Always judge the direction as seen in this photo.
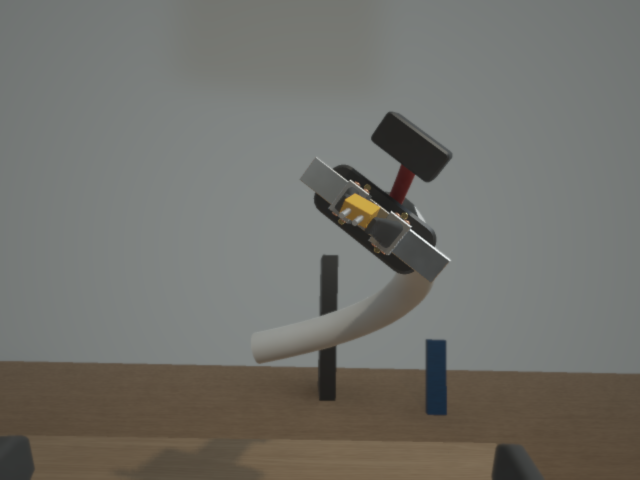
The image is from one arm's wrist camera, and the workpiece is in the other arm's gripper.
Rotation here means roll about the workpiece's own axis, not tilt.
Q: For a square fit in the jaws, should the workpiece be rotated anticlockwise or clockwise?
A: Clockwise

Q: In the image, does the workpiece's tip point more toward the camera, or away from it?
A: Toward
